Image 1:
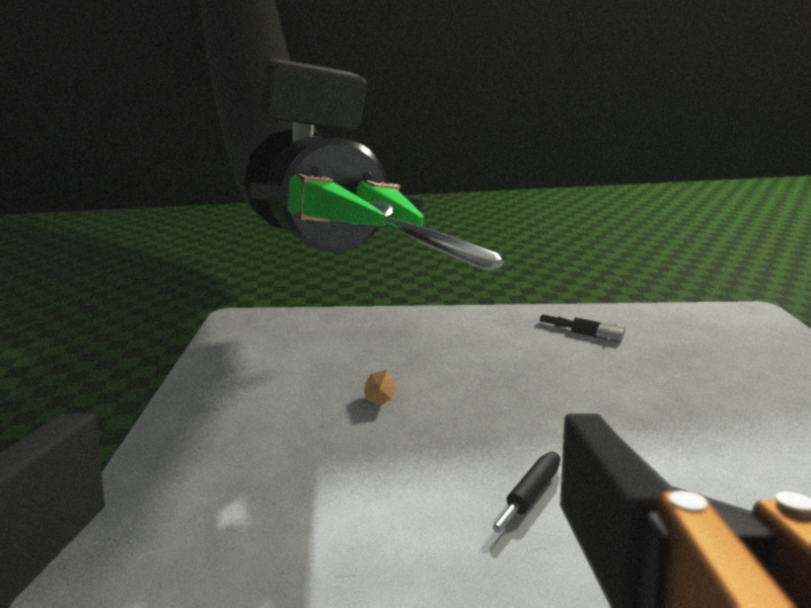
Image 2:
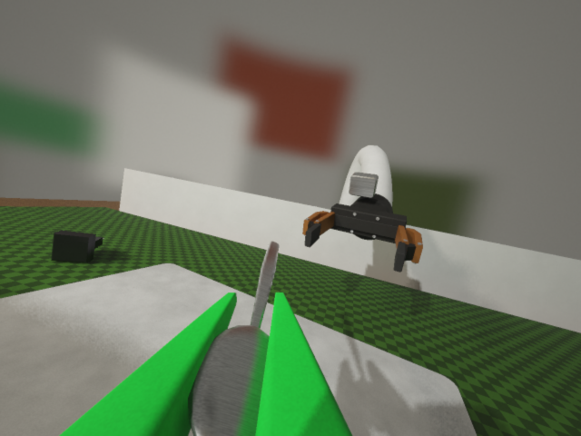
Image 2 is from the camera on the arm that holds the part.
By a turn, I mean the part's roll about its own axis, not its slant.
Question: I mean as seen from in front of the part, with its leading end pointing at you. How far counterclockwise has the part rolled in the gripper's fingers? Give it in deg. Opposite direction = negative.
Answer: 22.7
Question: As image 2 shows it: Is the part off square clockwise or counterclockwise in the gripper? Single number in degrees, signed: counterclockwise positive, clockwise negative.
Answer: -22.7
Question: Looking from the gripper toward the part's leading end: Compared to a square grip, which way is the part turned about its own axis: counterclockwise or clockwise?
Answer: clockwise
